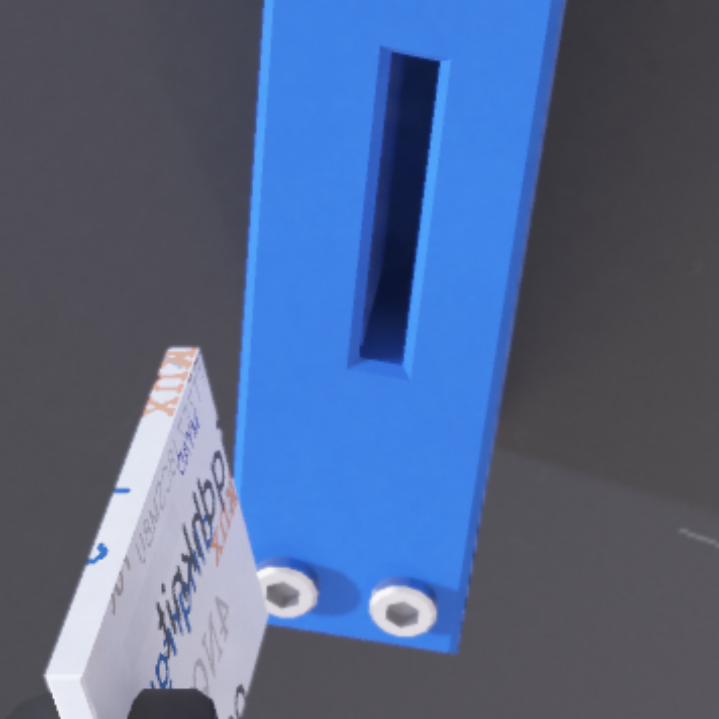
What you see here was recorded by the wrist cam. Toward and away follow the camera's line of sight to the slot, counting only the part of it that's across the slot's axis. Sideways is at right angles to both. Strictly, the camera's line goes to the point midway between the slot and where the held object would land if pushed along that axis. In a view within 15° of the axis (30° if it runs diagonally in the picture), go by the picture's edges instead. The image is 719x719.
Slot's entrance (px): (396, 222)
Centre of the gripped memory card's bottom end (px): (221, 487)
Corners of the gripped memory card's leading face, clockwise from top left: (168, 347), (199, 346), (268, 613), (240, 614)
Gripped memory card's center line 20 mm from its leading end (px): (158, 683)
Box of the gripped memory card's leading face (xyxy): [168, 346, 268, 614]
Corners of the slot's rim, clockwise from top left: (390, 56), (439, 66), (401, 371), (357, 363)
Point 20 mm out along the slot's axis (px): (350, 394)
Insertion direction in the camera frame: [0.00, -0.67, 0.75]
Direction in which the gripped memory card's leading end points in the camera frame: [0.00, -0.66, 0.75]
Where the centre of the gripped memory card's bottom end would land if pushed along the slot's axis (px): (248, 401)
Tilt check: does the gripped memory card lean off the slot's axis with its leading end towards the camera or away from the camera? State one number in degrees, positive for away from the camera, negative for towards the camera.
0
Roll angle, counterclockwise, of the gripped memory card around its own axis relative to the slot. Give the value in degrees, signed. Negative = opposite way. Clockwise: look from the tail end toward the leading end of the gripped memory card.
14
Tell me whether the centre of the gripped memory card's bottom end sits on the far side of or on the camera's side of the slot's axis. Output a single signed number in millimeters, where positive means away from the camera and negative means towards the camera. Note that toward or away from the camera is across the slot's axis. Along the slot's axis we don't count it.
19.0
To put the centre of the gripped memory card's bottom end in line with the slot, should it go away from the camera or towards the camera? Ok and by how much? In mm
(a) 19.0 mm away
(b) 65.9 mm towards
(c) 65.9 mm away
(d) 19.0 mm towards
d
